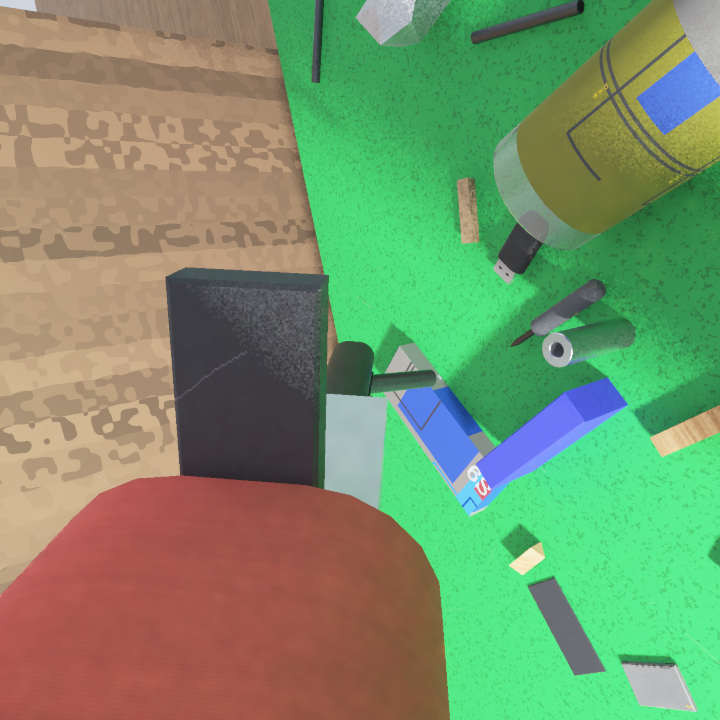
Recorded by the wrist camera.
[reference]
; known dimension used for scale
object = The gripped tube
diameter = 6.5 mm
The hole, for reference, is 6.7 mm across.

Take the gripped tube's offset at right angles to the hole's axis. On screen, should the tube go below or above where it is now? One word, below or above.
below
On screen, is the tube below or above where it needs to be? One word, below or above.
above
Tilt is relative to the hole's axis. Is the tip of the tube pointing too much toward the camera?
No
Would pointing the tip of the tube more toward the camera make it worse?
No
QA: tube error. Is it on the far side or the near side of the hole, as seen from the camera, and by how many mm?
Far side, 1.8 mm
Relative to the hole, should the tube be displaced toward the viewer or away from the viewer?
Toward the viewer
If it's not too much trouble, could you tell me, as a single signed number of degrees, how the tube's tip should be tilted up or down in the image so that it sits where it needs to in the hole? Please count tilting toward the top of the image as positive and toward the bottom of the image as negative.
+6°
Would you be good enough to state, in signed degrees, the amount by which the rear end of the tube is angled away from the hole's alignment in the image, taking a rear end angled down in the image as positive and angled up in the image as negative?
-6°
